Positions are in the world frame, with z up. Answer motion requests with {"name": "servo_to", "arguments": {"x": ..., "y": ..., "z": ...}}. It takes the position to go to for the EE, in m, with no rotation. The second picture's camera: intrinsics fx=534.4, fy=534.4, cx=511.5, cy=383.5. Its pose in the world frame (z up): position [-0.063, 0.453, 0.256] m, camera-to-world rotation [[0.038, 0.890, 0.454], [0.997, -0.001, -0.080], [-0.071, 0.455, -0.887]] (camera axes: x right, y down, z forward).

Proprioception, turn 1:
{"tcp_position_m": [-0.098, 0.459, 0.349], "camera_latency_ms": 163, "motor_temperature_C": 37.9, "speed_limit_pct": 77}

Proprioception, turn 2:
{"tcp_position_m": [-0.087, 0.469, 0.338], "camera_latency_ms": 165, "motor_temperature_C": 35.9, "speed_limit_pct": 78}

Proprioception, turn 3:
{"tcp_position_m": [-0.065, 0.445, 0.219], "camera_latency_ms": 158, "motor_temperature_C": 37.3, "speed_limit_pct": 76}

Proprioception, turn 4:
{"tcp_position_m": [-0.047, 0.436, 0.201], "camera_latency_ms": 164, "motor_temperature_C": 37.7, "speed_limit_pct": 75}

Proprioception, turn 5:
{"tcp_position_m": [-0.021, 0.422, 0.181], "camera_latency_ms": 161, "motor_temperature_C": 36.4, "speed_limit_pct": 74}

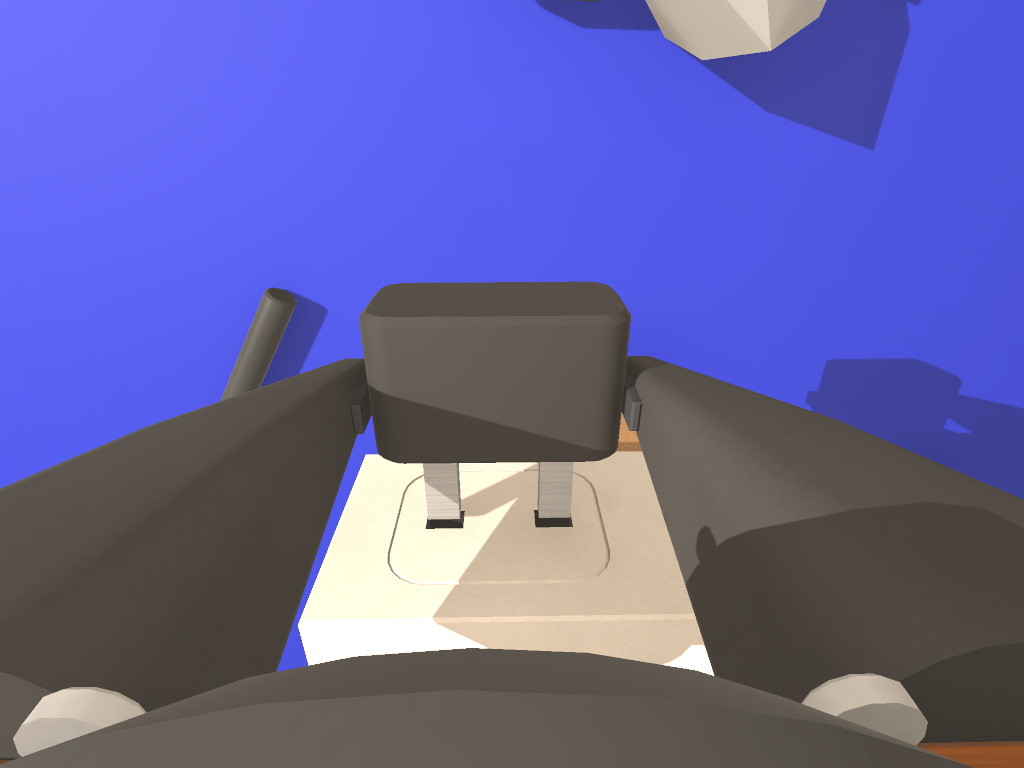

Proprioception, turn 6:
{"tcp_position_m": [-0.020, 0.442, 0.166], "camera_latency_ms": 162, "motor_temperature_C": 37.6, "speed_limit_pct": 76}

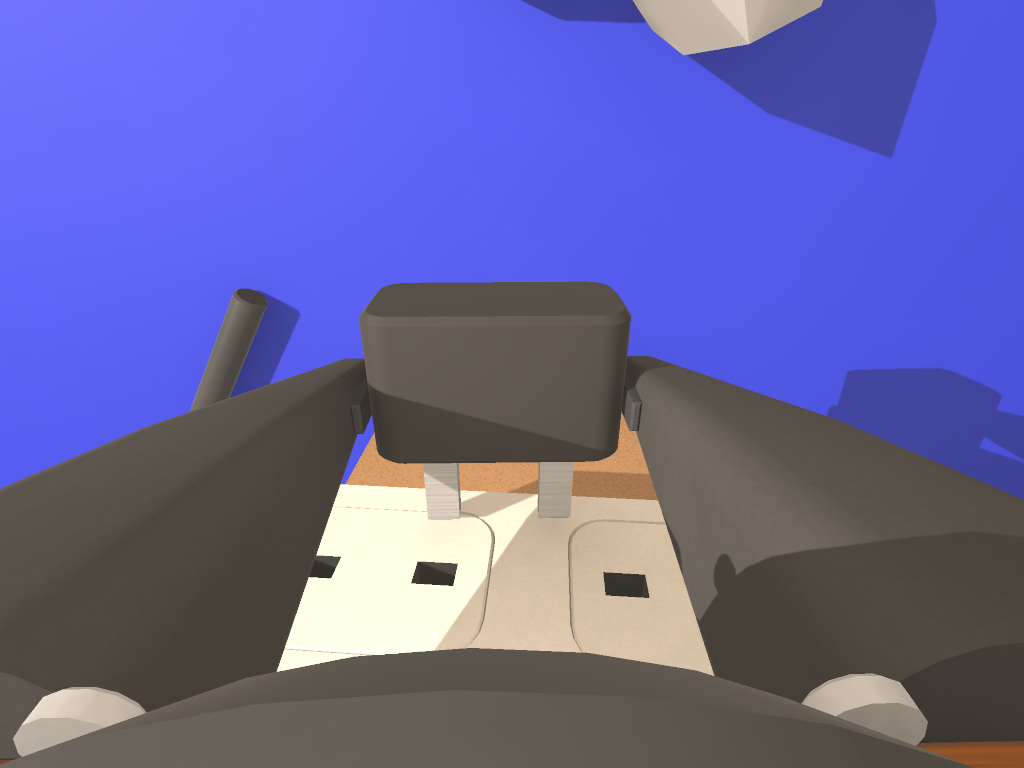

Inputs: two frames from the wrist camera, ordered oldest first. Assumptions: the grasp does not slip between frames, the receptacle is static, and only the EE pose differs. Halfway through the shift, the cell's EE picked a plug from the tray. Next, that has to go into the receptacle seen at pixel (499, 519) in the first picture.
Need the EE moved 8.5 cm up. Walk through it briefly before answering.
Now at [-0.020, 0.442, 0.166]
Move by [0.000, 0.000, 0.085]
x: -0.020 + 0.000 = -0.020
y: 0.442 + 0.000 = 0.442
z: 0.166 + 0.085 = 0.251
Answer: {"name": "servo_to", "arguments": {"x": -0.020, "y": 0.442, "z": 0.251}}
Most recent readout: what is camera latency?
162 ms
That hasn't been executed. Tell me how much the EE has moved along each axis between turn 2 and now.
[0.067, -0.027, -0.172]
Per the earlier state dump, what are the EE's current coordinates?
[-0.020, 0.442, 0.166]
